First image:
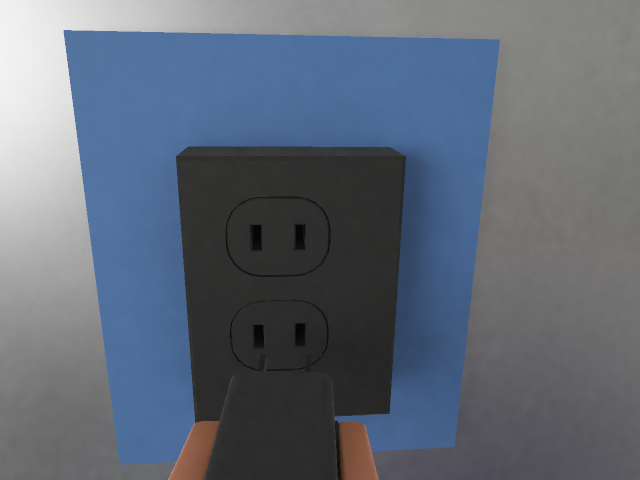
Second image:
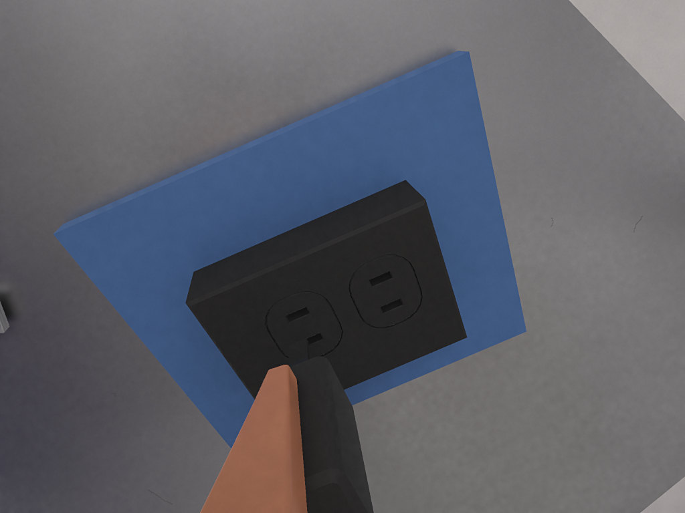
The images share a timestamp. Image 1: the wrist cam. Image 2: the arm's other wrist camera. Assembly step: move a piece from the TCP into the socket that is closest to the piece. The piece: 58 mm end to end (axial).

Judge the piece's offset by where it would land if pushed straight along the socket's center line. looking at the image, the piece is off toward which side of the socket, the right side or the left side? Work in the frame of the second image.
the left side
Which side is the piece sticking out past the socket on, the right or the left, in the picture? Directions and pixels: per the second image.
left
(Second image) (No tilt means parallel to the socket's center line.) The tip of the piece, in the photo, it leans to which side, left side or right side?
right
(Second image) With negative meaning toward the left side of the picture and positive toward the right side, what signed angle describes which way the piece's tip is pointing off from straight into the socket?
+3°
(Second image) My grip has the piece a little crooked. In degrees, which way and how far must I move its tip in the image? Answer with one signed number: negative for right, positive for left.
3°
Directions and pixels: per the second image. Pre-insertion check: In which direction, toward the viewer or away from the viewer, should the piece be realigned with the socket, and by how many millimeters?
Toward the viewer, 2.0 mm
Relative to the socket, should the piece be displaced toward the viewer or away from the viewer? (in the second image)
Toward the viewer
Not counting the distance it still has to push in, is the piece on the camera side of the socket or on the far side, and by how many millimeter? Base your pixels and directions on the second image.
On the far side, 2.0 mm.
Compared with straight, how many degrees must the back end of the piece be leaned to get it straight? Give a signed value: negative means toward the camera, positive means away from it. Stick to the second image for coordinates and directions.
+4°
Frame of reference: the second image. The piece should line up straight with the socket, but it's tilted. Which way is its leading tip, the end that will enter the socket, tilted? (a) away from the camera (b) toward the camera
a
